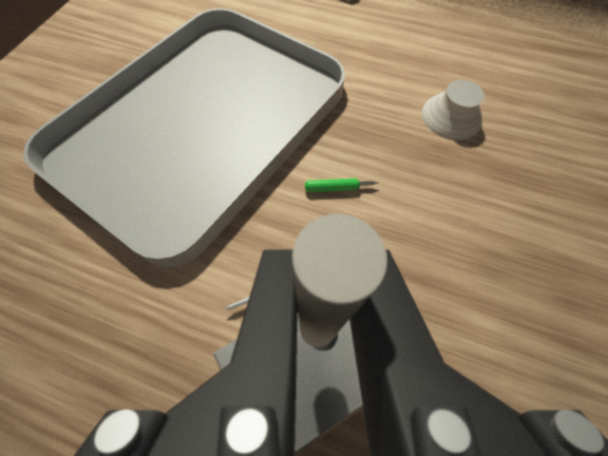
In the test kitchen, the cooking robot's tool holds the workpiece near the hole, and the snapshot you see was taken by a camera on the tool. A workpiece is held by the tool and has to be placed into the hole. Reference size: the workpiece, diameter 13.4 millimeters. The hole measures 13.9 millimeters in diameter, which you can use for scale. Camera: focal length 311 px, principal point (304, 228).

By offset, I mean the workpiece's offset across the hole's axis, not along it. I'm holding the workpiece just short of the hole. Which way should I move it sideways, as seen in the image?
Right.
